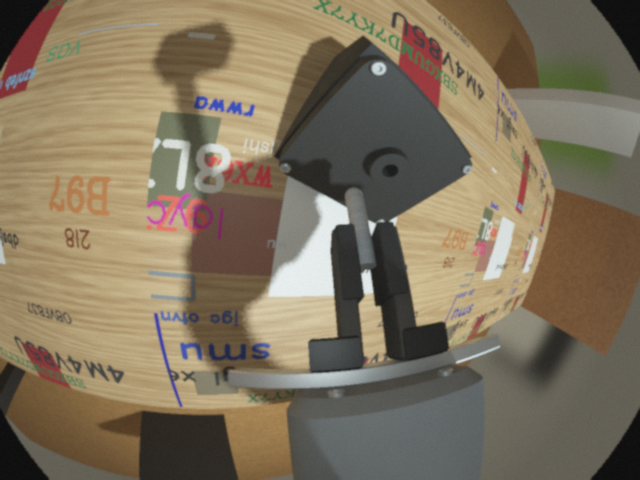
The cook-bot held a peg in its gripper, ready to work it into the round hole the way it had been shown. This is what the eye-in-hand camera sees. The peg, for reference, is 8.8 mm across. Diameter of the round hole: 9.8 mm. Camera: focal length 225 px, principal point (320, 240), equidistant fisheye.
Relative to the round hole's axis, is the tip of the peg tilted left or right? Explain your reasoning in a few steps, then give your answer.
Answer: Tip at (352, 189)
30 mm back along its center line: (362, 244)
If it were straight, that would be at (355, 241)
The difference has a component of 5.7 px right
At about 2.34 px/mm, that's 5.7 / 2.34 = 2.4 mm
Its tail end leans asin(2.4 / 30) = 5° that way, so its tip points left
So: left

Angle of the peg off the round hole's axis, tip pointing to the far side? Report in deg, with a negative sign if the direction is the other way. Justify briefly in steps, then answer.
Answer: If it were straight, the peg would be seen about 45° from end-on
It's seen about 52° from end-on
Its tail end leans 52 - 45 = 7° to the far side, so its tip points to the near side
So: -7

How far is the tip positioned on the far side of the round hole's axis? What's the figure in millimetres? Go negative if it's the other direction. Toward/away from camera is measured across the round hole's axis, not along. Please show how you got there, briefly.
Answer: Tip at (352, 189), round hole at (390, 170)
Gap along the axis ≈ 18.2 mm
Pushed straight in, it lands at (351, 166)
Its miss has a component of 10.0 px to the near side
Scale that way ≈ 1.35 px/mm
Offset = 10.0 / 1.35 = 7.4 mm
So: -7.4

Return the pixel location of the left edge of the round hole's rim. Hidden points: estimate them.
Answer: (381, 172)

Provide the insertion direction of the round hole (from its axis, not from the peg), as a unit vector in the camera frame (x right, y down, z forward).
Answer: [0.05, -0.85, 0.53]

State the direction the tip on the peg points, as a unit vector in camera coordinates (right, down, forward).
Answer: [-0.06, -0.89, 0.45]

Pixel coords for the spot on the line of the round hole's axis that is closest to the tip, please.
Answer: (395, 194)

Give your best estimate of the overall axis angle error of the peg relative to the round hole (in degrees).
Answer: 8°
